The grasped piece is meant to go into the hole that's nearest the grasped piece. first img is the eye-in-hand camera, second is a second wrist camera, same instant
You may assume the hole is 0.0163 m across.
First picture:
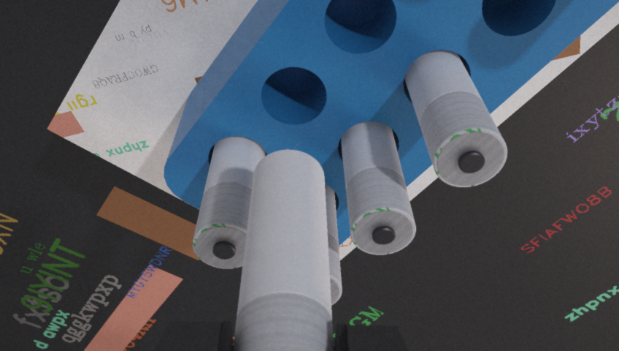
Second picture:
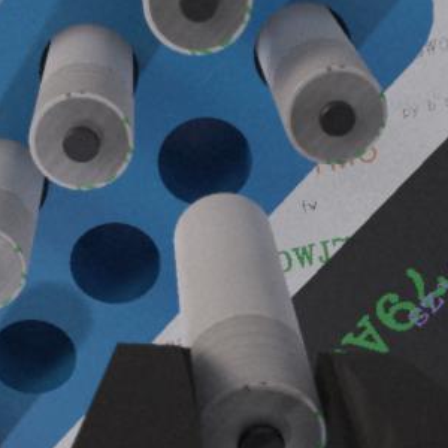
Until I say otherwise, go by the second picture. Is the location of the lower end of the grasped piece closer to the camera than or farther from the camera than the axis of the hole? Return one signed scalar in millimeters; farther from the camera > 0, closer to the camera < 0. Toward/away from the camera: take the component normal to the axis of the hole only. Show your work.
The second picture: tip at (223, 237), hole at (205, 162)
The first picture: tip at (288, 177), hole at (293, 97)
Let g be the gap along the axis, d the offset away from the second picture's camera, and s the offset to the right in the second picture
s ≈ 0.8 mm
In the second picture it looks 11.1 mm out along the axis: 0.37 g + 0.93 d - 0.01 s = 11.1
In the first picture it looks 16.1 mm out along the axis: 0.49 g - 0.85 d + 0.21 s = 16.1
Solving: g = 31.5 mm, d = -0.6 mm
=> -0.6
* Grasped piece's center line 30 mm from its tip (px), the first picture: (285, 295)
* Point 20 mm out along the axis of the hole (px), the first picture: (292, 142)
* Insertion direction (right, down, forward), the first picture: [-0.01, -0.61, 0.79]
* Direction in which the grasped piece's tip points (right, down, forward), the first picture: [-0.01, -0.61, 0.79]
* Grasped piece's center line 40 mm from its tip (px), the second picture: (250, 389)
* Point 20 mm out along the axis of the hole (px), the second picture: (213, 209)
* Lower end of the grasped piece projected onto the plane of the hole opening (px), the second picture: (208, 158)
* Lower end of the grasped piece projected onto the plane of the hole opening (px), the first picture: (291, 99)

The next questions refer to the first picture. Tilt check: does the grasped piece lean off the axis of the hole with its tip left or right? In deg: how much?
0 deg

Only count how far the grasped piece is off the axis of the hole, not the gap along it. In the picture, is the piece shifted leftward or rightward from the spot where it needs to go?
It's shifted leftward.
